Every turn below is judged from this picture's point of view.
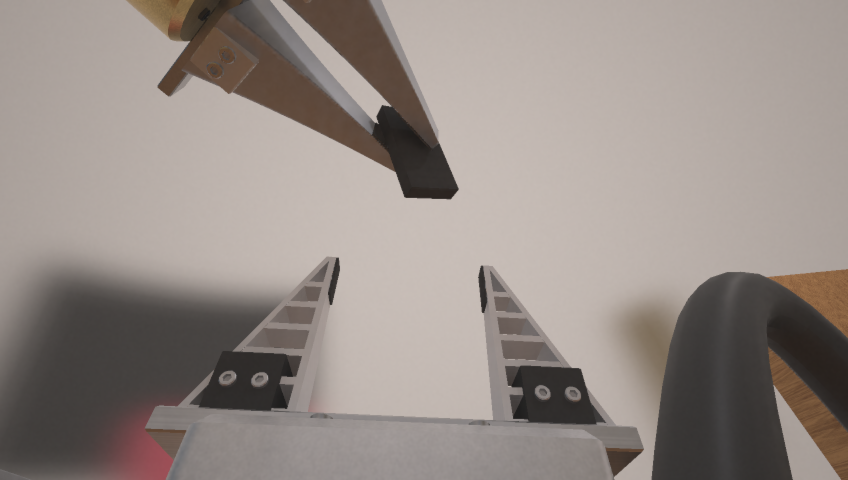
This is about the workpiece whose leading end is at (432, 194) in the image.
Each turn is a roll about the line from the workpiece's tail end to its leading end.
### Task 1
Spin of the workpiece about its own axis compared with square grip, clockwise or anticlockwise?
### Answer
Anticlockwise
